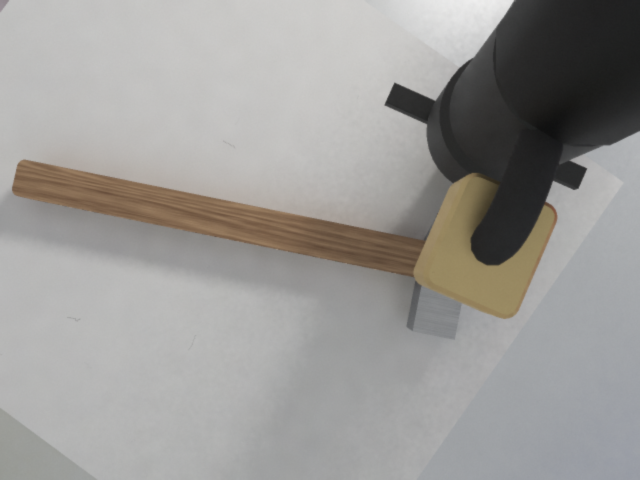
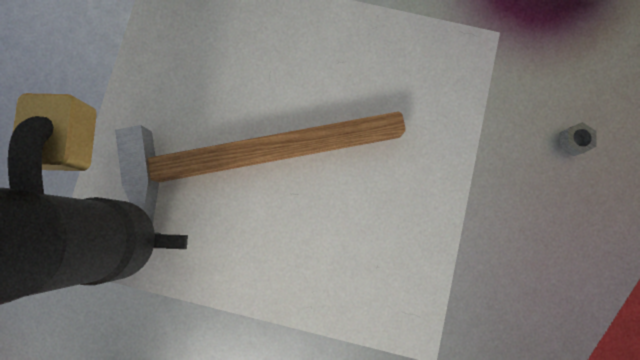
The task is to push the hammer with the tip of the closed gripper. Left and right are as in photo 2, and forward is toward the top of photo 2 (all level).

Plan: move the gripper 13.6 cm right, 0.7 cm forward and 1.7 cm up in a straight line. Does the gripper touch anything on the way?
No.
